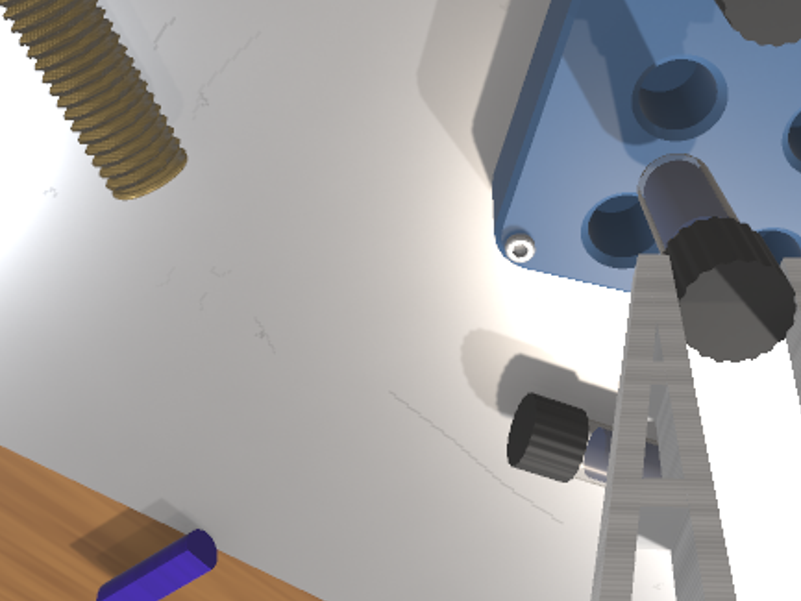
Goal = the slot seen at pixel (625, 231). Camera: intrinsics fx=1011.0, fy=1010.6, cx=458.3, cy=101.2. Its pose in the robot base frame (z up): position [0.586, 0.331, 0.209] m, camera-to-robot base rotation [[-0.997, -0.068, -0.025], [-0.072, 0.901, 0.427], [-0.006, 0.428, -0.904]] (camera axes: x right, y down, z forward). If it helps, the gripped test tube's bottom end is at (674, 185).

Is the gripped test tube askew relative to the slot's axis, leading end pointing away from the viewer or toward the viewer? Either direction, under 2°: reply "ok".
away
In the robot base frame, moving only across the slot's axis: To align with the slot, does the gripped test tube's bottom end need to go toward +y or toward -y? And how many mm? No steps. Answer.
14 mm +y
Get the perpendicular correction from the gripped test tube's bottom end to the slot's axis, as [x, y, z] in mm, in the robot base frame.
[5.3, 14.5, 0.0]
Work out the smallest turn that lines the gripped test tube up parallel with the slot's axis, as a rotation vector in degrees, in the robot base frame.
[-5, 1, 0]
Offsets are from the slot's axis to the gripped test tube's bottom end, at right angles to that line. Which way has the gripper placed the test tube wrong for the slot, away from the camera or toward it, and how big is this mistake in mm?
Toward the camera, 11 mm.
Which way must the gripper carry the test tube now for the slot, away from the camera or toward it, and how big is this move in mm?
Away from the camera, 11 mm.
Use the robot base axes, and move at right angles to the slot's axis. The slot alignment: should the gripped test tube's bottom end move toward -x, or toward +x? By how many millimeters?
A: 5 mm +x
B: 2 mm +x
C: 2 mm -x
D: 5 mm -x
A
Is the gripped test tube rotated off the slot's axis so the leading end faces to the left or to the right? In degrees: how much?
2.6° left
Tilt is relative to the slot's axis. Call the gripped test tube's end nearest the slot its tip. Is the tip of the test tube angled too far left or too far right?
Too far left
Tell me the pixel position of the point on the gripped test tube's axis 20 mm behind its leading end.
(701, 240)
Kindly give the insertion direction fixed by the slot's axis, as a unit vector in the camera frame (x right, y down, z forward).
[0.01, -0.43, 0.90]
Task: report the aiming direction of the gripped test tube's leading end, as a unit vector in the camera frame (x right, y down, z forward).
[-0.01, -0.35, 0.94]
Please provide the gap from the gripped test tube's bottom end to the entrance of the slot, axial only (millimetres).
7
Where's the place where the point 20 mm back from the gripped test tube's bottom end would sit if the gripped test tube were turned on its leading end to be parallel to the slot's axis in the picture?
(698, 250)
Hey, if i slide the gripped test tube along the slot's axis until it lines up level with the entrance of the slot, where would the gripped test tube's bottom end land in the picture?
(666, 164)
